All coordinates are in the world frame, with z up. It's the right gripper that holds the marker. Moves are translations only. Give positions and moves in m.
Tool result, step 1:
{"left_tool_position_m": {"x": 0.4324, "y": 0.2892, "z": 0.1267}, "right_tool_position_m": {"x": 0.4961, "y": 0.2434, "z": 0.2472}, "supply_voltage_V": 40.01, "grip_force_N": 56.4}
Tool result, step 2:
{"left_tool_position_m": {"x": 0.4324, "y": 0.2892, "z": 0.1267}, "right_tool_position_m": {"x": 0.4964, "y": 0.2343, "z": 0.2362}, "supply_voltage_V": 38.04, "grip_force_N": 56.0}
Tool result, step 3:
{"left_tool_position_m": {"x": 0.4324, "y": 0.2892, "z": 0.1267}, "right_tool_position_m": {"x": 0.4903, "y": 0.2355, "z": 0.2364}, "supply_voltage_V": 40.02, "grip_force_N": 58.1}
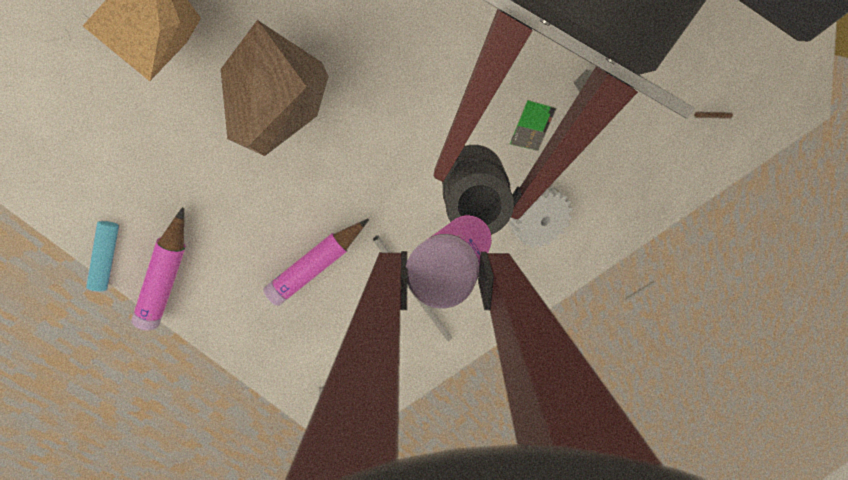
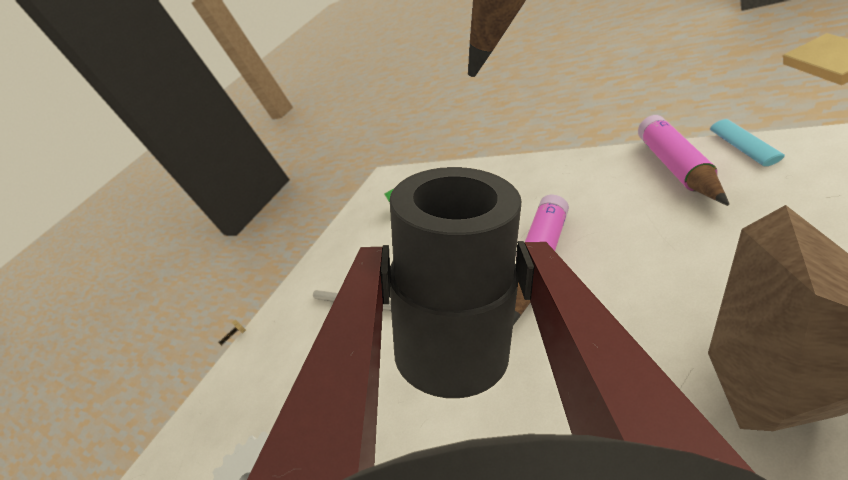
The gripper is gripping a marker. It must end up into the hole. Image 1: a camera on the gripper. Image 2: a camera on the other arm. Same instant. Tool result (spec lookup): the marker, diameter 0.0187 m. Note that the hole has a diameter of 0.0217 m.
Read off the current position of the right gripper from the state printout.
{"x": 0.4903, "y": 0.2355, "z": 0.2364}

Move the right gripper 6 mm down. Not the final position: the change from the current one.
{"x": 0.0000, "y": 0.0000, "z": -0.0060}
